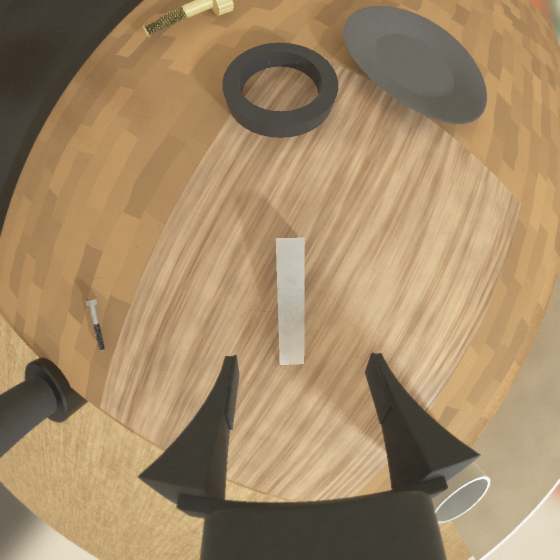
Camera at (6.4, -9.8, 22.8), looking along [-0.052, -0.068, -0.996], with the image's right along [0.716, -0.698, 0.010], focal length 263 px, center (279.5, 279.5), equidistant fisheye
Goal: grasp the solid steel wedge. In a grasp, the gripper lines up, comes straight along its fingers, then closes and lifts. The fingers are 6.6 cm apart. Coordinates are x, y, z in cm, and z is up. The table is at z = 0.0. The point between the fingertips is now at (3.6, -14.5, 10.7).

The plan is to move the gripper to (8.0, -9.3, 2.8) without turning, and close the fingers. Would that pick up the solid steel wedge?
No

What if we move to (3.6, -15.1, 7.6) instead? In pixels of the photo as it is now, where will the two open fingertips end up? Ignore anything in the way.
(252, 351) and (357, 350)

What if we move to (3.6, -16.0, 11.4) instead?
(258, 390) and (387, 384)

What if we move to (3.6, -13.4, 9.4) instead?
(227, 342) and (348, 341)

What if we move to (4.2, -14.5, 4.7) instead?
(256, 326) and (346, 325)
